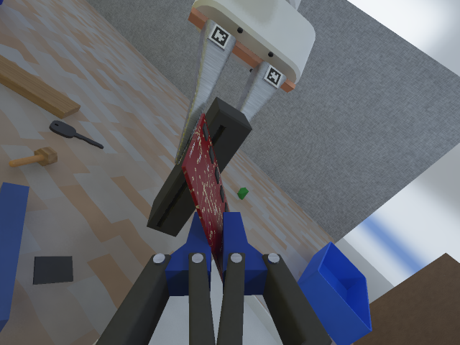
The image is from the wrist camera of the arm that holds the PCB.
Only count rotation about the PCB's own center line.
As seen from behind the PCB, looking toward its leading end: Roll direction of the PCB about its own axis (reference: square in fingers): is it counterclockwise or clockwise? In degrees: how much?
Counterclockwise, 13°

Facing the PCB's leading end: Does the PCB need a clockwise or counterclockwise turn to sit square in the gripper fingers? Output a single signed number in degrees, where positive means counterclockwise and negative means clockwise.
13

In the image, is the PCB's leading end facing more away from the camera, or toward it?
Away

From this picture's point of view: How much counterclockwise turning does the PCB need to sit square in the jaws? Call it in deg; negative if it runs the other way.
-13
